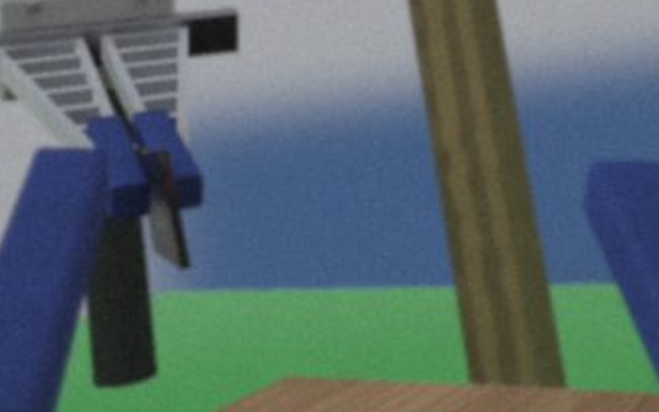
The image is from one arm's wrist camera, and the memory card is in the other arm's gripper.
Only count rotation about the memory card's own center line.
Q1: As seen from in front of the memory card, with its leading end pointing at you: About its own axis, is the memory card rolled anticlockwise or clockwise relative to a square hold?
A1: Anticlockwise
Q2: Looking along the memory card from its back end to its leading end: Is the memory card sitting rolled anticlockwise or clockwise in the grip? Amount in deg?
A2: Clockwise, 6°
